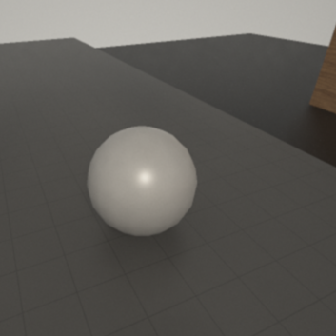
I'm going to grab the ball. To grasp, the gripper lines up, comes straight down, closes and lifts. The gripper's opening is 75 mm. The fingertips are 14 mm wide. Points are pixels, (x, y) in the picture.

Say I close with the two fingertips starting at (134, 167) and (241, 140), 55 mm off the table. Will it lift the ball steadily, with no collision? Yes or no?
No
